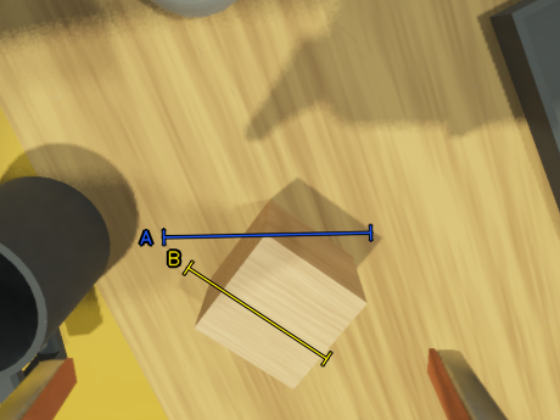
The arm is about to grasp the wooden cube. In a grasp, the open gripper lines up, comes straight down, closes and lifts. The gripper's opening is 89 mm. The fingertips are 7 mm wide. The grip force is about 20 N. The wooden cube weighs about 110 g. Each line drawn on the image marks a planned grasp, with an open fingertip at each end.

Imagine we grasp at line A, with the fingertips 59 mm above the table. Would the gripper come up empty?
Yes.
